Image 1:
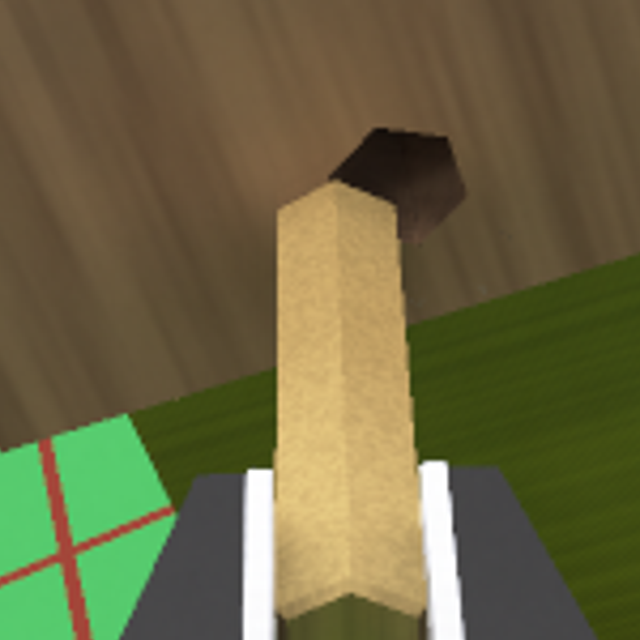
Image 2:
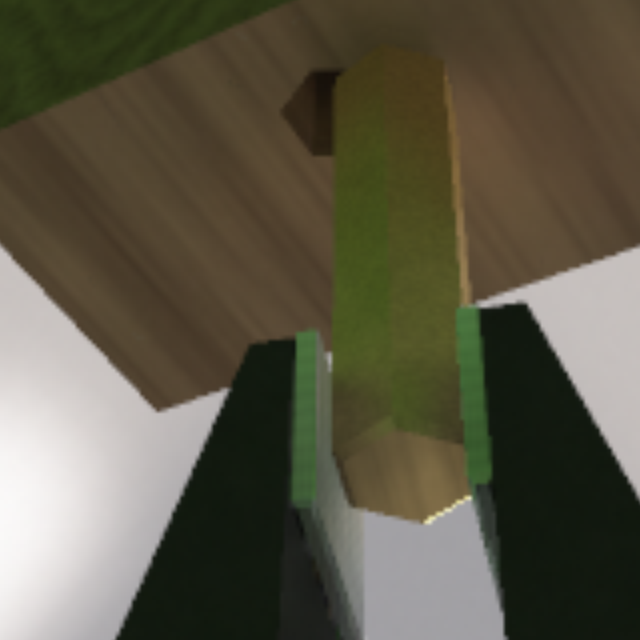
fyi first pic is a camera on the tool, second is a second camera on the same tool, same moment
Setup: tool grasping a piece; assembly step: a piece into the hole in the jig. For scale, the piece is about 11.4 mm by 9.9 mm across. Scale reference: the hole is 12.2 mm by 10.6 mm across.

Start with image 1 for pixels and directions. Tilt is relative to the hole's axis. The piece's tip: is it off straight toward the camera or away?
Toward, by 4°.
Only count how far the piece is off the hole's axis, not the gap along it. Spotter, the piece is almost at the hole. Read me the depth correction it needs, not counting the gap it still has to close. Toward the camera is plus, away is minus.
+2.5 mm
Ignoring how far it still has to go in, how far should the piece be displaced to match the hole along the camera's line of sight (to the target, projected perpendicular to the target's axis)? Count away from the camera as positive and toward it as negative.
-2.5 mm
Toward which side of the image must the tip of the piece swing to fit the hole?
Left
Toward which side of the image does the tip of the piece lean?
Right
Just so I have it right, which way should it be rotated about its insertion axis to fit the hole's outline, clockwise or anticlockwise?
Anticlockwise
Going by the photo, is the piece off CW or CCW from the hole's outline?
It's off 17° CW.
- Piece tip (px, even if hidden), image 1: (336, 231)
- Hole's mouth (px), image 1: (398, 187)
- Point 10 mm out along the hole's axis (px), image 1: (409, 247)
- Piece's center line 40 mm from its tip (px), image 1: (349, 563)
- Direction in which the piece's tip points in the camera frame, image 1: [0.07, -0.61, 0.79]
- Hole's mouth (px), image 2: (344, 113)
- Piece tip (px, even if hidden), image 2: (394, 90)
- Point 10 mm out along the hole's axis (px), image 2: (341, 186)
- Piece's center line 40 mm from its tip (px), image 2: (406, 401)
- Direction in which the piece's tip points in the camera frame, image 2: [0.07, -0.61, 0.79]
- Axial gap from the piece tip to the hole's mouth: 1.4 mm
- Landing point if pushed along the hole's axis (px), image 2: (395, 80)
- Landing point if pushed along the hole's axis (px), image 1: (335, 222)
